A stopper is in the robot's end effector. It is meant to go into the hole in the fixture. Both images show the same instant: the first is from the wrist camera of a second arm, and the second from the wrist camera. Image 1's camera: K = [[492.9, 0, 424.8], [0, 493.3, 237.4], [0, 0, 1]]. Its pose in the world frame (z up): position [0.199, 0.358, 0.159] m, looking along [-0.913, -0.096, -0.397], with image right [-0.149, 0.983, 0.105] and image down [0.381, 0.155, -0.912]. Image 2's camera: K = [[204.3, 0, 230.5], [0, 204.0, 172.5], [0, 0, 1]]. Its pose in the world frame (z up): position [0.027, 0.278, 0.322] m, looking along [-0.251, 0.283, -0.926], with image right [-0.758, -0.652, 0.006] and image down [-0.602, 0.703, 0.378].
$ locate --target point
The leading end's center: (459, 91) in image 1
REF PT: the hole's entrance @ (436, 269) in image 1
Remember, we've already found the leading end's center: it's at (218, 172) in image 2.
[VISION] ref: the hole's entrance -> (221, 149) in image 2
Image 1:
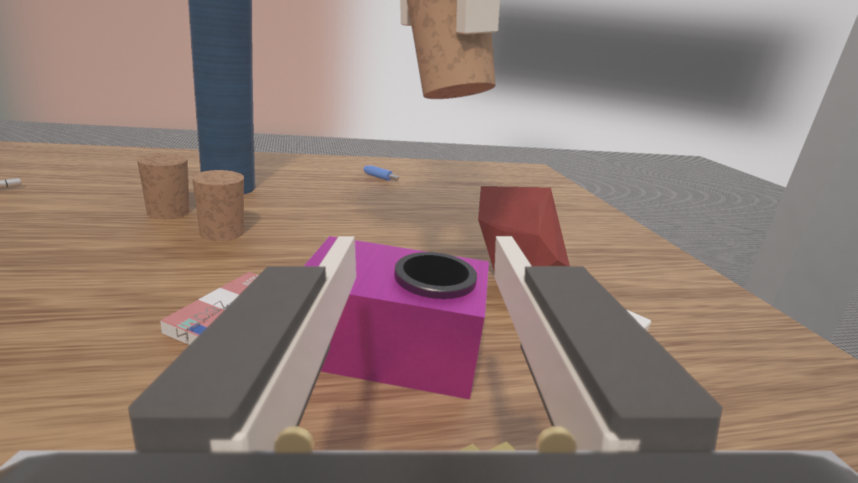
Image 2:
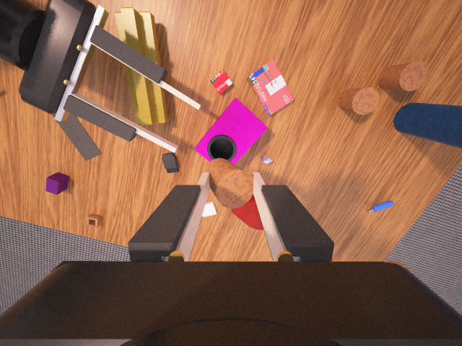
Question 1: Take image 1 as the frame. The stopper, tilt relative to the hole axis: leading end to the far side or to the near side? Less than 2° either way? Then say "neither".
near side
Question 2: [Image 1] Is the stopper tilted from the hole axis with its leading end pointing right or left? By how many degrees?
14° right
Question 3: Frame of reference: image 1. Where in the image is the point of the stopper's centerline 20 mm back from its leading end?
(453, 42)
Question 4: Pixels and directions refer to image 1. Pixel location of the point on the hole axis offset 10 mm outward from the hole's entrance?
(438, 251)
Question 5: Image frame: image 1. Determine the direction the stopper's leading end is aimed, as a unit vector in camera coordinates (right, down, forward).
[0.13, 0.99, 0.11]
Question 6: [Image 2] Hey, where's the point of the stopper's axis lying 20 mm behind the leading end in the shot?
(225, 179)
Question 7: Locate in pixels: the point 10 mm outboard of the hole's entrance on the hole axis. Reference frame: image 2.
(221, 151)
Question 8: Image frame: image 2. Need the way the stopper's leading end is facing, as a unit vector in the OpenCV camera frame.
[-0.38, -0.32, 0.87]
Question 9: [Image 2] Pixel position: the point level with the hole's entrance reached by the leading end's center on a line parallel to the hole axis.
(221, 149)
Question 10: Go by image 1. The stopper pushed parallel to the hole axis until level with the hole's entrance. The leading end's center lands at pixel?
(436, 269)
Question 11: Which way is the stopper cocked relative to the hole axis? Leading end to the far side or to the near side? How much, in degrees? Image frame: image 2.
5° to the far side
